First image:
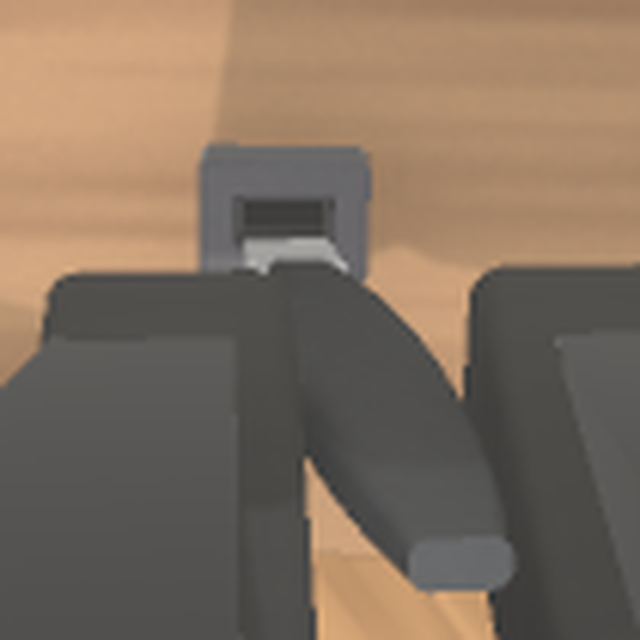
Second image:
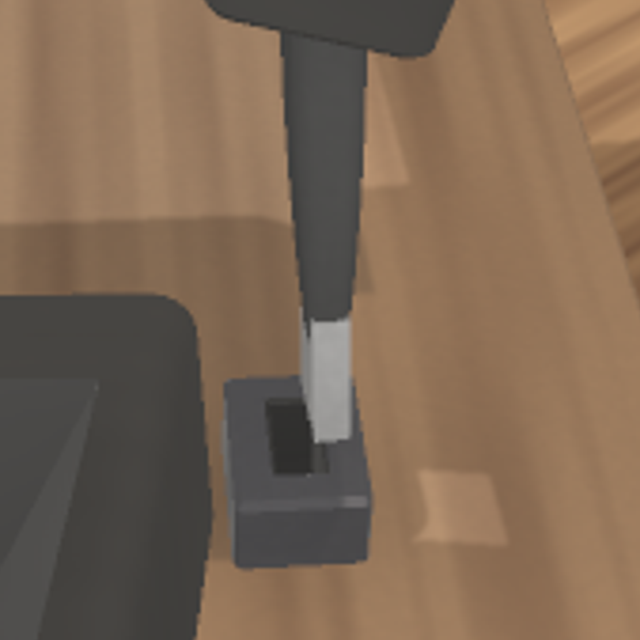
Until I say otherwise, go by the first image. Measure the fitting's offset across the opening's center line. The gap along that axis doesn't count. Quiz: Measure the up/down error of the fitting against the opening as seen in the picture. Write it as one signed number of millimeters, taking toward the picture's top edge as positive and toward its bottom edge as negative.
-1.5 mm

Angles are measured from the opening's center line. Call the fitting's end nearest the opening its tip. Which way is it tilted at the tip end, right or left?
left

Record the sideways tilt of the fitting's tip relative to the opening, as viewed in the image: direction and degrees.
Left, 7°

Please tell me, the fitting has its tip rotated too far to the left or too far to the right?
Too far to the left.

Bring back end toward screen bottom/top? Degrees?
Toward screen bottom, 2°

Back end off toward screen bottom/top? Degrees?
Toward screen top, 2°
